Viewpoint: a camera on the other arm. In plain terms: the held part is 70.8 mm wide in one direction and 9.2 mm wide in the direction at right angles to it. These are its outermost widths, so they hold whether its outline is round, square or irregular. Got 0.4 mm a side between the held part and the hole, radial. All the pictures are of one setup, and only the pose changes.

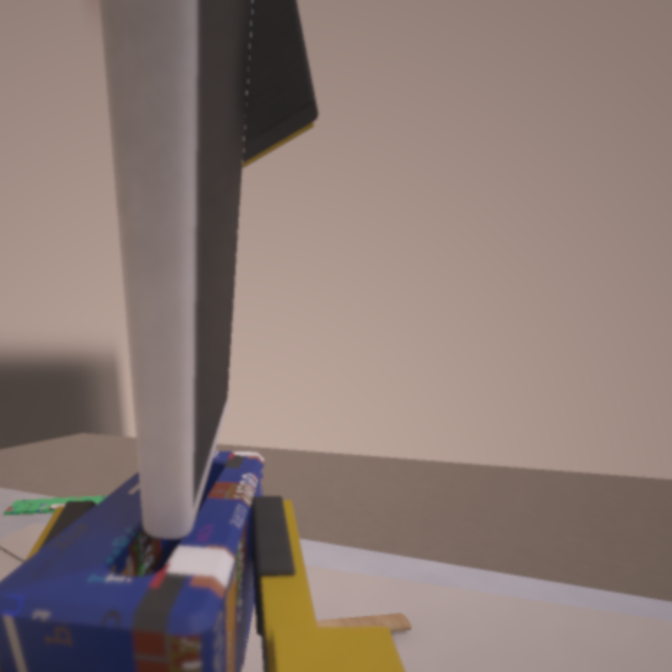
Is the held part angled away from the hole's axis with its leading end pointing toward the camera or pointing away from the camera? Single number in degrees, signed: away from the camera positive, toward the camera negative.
13
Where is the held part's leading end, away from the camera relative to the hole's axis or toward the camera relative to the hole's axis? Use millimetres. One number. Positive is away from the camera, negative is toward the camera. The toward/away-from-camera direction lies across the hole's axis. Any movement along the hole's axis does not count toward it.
8.5
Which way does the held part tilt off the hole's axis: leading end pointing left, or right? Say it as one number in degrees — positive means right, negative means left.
-2
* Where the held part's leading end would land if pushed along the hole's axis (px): (197, 487)

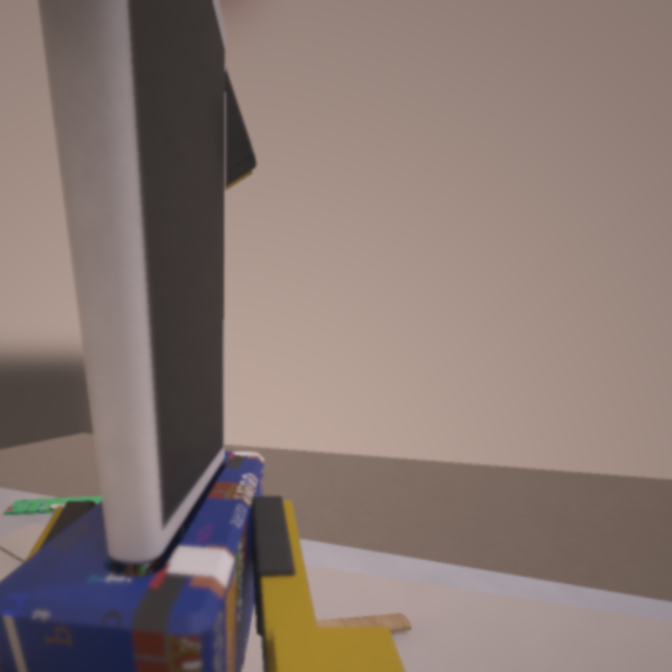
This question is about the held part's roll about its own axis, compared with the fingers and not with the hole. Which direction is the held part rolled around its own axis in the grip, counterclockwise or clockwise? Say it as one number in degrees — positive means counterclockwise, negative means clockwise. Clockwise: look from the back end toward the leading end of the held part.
0
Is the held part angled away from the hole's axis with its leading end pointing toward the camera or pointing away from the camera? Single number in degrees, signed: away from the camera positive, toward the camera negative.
0
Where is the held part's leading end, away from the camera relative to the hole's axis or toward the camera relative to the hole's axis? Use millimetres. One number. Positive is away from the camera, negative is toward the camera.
0.2
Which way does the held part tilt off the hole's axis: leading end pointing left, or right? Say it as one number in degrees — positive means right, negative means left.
0
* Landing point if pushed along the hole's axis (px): (184, 498)

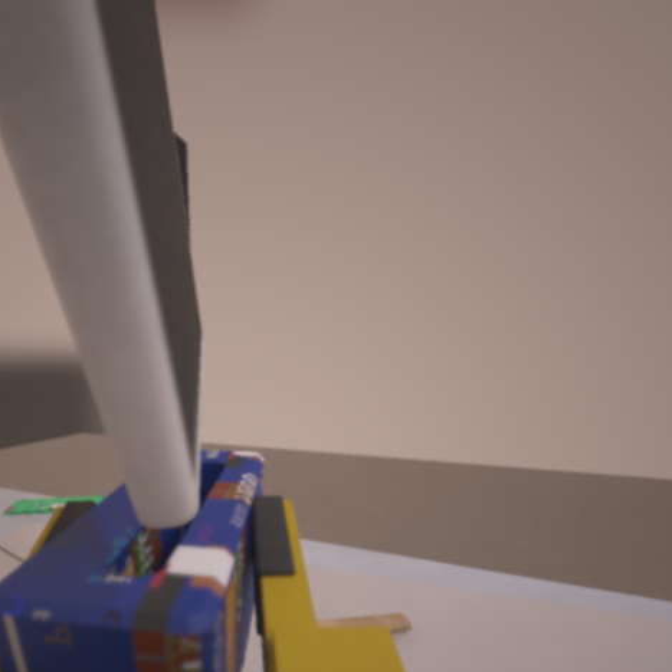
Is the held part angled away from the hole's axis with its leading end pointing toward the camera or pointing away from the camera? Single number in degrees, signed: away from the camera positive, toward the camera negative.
20
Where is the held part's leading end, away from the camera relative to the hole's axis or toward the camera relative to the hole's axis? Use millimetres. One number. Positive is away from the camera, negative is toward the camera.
-6.3
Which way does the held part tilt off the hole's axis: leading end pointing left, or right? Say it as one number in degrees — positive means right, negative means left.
8
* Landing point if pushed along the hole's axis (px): (185, 508)

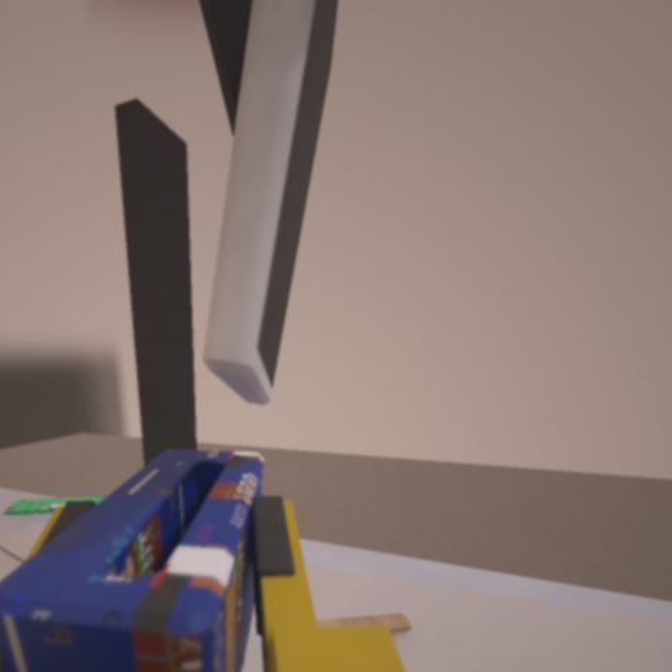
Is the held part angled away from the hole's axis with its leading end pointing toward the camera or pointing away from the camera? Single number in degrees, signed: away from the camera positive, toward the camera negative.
-11
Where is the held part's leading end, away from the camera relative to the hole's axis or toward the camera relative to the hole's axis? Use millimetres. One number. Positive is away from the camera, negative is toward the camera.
15.5
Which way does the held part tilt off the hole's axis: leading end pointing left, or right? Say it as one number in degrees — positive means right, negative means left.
-10
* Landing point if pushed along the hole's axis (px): (244, 478)

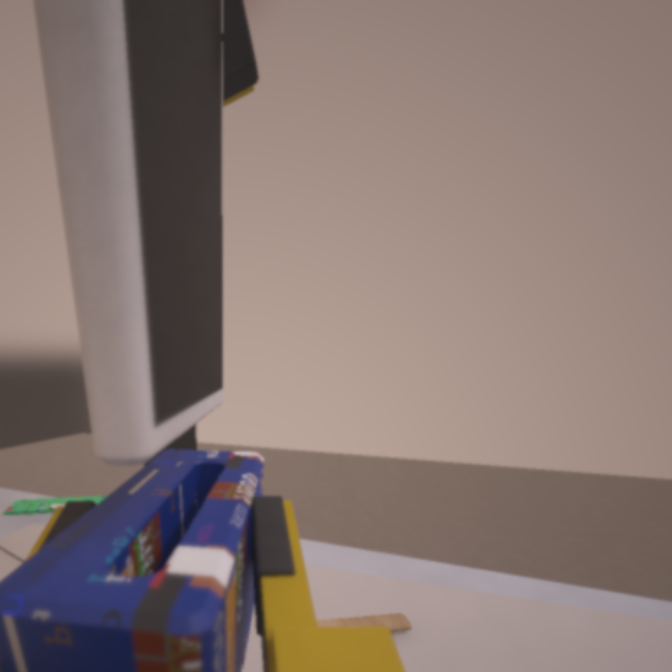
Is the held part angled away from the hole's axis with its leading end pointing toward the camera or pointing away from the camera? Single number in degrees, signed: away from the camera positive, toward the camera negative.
0
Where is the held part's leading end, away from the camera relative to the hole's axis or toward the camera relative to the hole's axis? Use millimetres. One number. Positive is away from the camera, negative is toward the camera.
0.0
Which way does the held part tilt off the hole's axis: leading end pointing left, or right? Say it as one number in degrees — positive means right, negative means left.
0
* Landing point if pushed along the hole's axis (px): (183, 498)
